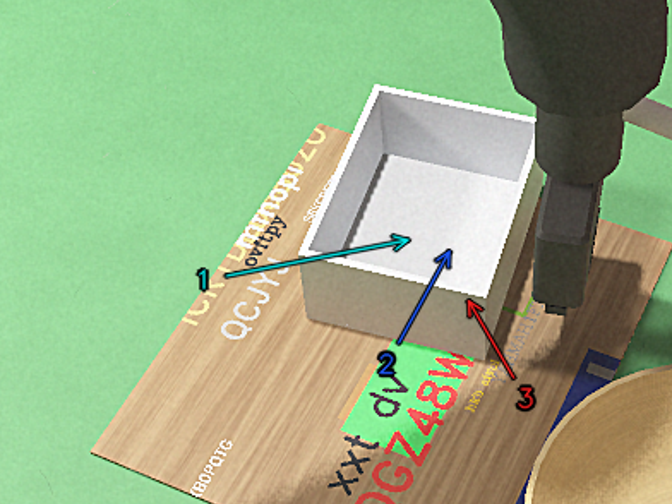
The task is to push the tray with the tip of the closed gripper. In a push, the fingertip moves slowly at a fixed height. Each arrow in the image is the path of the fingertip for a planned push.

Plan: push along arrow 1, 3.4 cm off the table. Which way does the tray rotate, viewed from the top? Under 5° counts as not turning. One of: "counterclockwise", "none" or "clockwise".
counterclockwise
